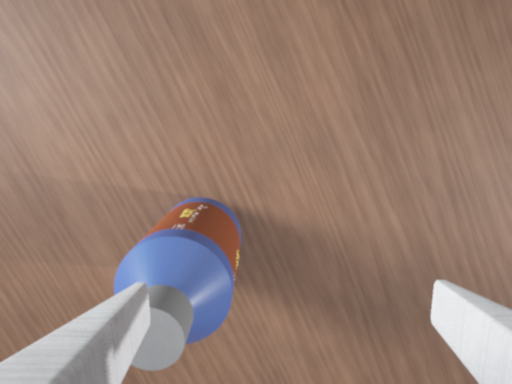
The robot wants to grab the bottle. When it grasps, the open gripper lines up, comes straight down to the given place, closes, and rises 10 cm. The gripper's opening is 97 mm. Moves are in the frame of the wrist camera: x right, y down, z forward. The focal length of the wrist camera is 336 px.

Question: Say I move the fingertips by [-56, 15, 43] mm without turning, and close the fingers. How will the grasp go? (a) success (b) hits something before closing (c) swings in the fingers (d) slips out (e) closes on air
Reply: a
